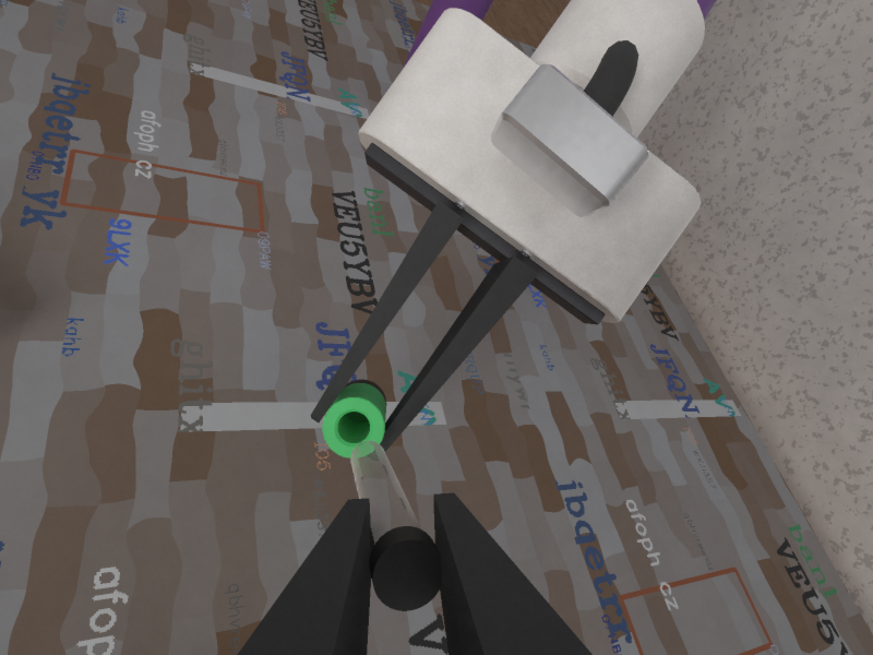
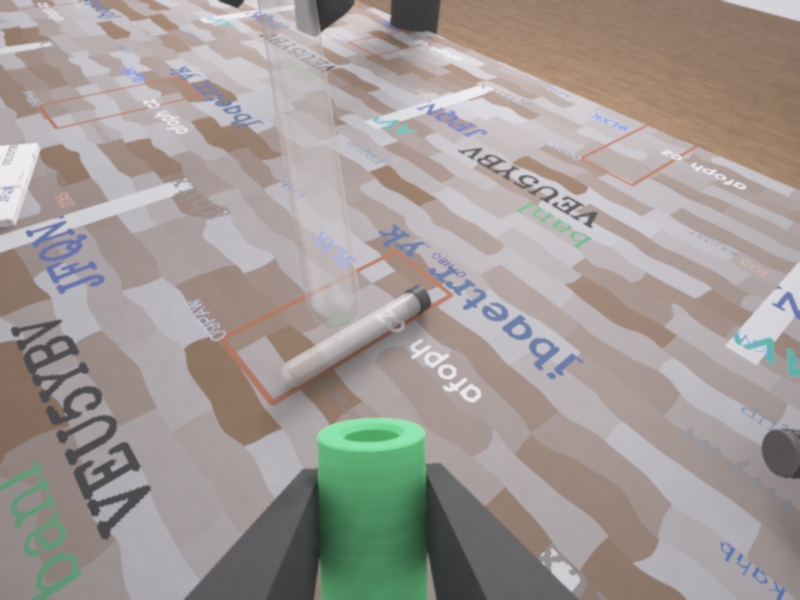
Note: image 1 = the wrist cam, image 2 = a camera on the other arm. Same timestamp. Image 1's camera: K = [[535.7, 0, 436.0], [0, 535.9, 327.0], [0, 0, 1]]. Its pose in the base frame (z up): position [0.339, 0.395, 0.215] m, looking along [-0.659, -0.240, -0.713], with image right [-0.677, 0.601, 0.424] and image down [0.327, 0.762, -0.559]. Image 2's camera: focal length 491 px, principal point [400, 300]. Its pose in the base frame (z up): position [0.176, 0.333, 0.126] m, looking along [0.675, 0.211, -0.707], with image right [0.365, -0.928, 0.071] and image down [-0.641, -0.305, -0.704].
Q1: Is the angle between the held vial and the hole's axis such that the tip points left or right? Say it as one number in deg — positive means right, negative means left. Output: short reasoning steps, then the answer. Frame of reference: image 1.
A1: Tip at [366, 453]
50 mm back along its center line: [384, 504]
If it were straight, that would be at [357, 504]
The difference has a component of 27.4 px right
At about 3.72 px/mm, that's 27.4 / 3.72 = 7.4 mm
Its tail end leans asin(7.4 / 50) = 9° that way, so its tip points left
=> -9
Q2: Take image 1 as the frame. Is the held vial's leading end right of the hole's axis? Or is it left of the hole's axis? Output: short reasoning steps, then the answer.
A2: Tip at [366, 453], hole at [353, 428]
Gap along the axis ≈ 25.2 mm
Pushed straight in, it lands at [369, 436]
Its miss has a component of 16.0 px right
Scale that way ≈ 2.47 px/mm
Offset = 16.0 / 2.47 = 6.5 mm
=> Right
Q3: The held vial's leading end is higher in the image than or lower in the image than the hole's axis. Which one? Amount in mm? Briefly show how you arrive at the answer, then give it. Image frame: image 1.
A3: Tip at [366, 453], hole at [353, 428]
Gap along the axis ≈ 25.2 mm
Pushed straight in, it lands at [369, 436]
Its miss has a component of 8.5 px down in the image
Scale that way ≈ 2.43 px/mm
Offset = 8.5 / 2.43 = 3.5 mm
=> Lower, 3.5 mm
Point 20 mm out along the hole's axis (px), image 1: [349, 440]
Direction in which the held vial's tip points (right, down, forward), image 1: [-0.22, -0.05, 0.97]
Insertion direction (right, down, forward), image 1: [-0.08, -0.04, 1.00]
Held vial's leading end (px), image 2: [337, 326]
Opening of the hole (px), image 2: [371, 432]
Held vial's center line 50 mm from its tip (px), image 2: [303, 104]
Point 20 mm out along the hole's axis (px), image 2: [369, 347]
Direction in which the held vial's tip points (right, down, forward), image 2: [0.14, 0.98, 0.11]
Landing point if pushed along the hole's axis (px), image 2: [340, 434]
